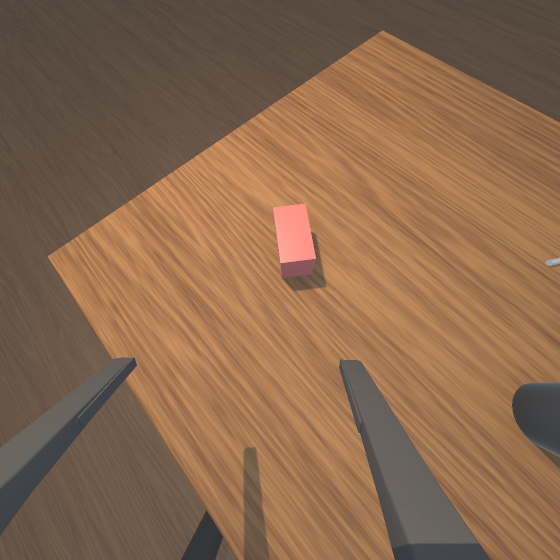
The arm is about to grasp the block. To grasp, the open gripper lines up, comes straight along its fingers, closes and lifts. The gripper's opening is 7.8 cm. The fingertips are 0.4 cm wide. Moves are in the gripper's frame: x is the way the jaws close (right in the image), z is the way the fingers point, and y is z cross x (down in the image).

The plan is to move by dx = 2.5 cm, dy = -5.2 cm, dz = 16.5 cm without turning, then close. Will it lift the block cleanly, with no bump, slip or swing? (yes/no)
no
